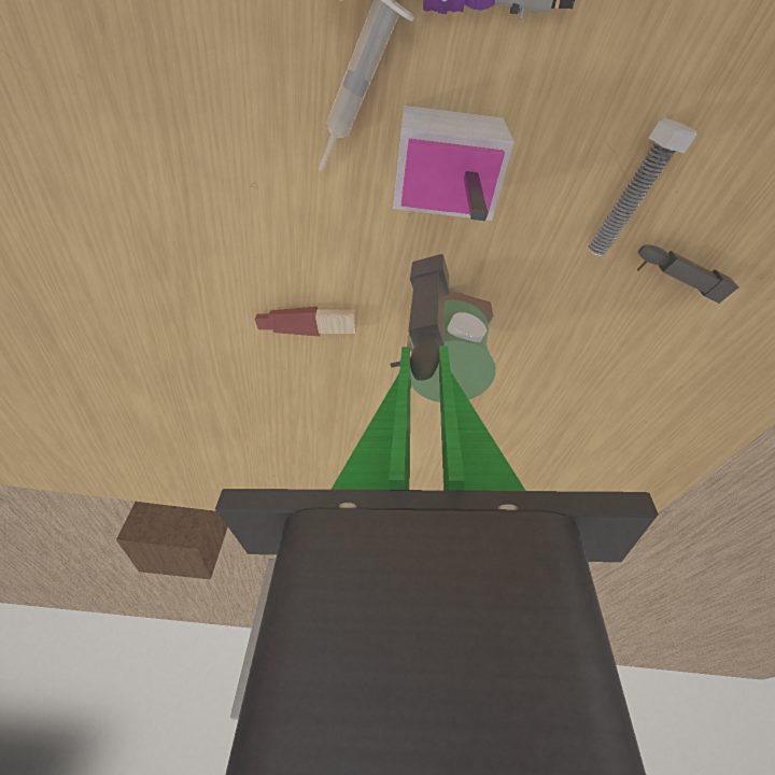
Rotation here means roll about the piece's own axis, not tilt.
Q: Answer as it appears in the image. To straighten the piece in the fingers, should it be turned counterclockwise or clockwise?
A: Clockwise

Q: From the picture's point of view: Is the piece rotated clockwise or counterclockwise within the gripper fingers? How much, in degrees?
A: 15° counterclockwise
